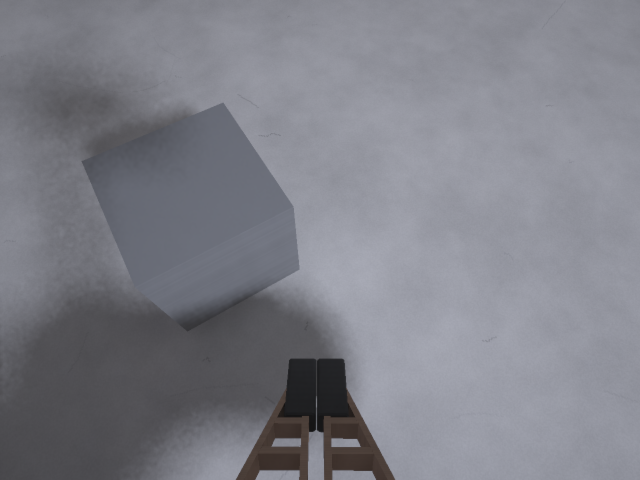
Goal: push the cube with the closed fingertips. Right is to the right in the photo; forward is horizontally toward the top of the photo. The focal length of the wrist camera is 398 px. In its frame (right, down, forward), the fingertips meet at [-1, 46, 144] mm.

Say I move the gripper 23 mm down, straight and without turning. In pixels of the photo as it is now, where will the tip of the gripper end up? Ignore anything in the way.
[316, 375]

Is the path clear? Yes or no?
Yes
